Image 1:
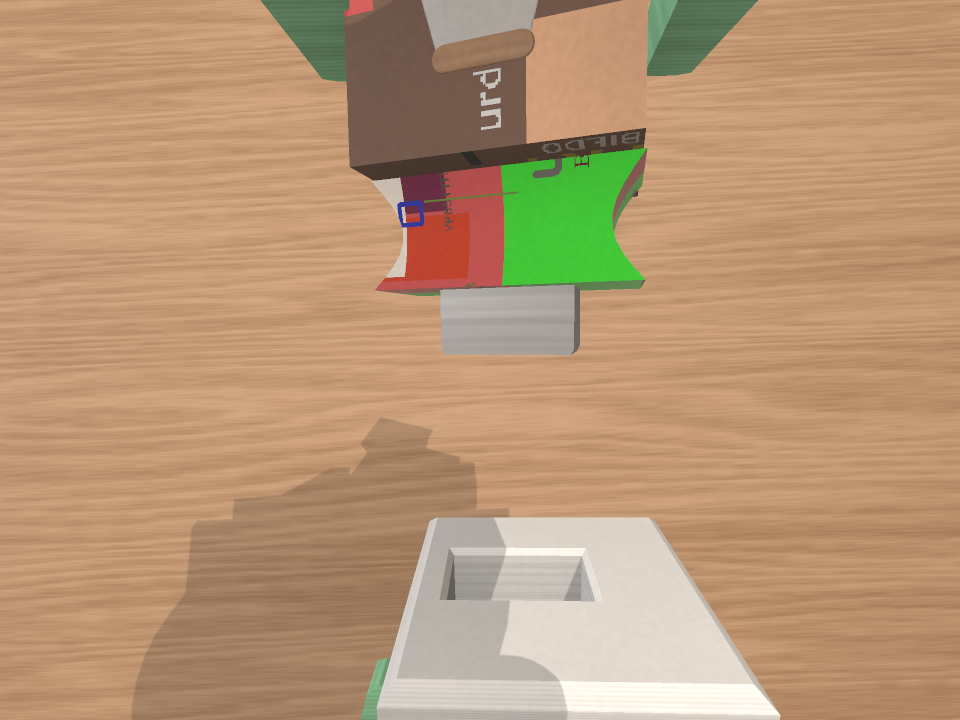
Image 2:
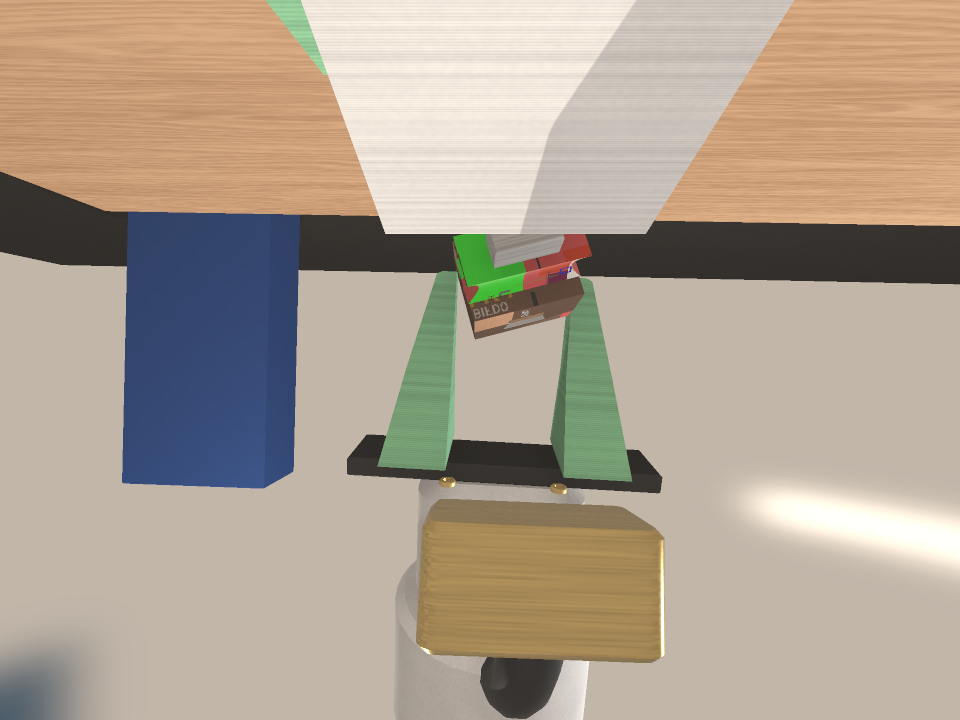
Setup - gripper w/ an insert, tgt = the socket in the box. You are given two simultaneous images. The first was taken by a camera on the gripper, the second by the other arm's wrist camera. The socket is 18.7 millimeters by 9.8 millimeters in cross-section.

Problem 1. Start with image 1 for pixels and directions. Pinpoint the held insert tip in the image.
(512, 352)
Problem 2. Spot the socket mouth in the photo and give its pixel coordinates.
(518, 571)
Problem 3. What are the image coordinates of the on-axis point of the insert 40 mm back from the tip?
(509, 23)
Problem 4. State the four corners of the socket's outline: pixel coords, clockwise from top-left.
(453, 550), (581, 551), (596, 597), (446, 595)
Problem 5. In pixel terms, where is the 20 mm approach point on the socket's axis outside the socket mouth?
(517, 430)
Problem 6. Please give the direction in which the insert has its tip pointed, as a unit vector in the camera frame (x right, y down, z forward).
[0.01, 1.00, 0.08]
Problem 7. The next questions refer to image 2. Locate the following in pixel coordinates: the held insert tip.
(525, 230)
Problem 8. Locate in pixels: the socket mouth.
(539, 137)
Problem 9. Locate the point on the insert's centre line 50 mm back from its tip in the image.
(510, 301)
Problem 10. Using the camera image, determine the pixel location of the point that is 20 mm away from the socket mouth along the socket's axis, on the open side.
(527, 211)
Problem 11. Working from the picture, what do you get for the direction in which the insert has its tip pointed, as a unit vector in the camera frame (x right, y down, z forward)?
[0.00, -0.19, -0.98]
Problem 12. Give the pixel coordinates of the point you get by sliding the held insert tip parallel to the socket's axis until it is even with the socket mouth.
(543, 129)
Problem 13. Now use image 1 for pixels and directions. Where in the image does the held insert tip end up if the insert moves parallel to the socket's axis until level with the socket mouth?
(513, 564)
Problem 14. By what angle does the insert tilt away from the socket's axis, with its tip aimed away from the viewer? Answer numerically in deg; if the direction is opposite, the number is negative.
-5
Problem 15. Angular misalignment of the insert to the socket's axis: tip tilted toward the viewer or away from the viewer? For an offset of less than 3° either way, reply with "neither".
Toward
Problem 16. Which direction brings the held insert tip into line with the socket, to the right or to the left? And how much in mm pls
Right, 1 mm
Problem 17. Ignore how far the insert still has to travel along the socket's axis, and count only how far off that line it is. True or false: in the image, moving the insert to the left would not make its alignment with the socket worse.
False
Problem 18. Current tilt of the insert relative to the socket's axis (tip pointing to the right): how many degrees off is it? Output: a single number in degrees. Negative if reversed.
0
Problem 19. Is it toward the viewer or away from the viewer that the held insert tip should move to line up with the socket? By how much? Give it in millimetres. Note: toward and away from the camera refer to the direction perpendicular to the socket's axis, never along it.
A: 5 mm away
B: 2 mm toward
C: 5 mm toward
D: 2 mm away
B
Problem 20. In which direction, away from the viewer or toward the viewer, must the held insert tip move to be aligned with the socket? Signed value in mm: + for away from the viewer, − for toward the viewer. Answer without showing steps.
-2
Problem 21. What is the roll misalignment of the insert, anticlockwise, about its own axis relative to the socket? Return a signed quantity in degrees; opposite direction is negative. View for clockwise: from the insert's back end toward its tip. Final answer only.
-15
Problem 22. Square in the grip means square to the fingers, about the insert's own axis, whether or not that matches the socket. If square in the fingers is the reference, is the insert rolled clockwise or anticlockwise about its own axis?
Clockwise
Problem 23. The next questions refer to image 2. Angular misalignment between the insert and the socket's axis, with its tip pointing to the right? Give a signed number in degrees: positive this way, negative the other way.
1
